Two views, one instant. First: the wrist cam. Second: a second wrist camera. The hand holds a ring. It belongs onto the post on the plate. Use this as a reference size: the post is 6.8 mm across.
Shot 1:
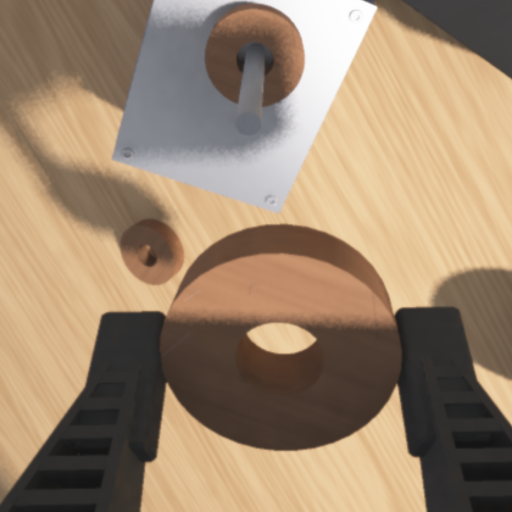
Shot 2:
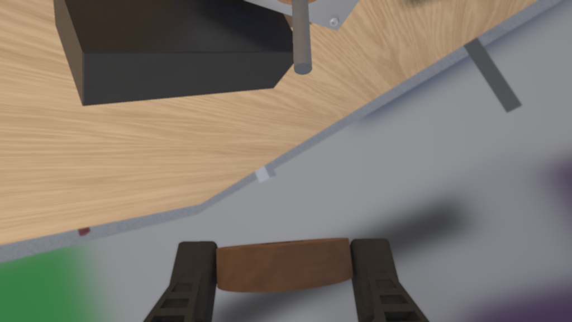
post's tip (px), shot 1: (248, 123)
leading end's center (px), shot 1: (282, 320)
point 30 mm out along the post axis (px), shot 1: (241, 182)
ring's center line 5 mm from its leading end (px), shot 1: (281, 340)
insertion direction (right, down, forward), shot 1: [-0.02, -0.50, 0.87]
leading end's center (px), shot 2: (282, 242)
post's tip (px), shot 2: (303, 68)
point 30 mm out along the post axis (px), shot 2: (306, 141)
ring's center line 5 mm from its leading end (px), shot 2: (284, 261)
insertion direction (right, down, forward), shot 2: [-0.02, -0.92, 0.39]
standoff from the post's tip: 63.4 mm
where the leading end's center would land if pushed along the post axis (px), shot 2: (280, 57)
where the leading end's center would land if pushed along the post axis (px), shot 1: (279, 145)

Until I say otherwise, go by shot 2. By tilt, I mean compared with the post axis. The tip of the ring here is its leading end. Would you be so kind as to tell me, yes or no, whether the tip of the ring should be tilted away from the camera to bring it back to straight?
Yes

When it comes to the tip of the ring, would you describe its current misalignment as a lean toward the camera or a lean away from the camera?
Toward

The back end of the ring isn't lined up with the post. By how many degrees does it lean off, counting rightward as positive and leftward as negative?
+3°

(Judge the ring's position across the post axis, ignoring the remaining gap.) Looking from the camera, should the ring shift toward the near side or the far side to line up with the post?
Far side
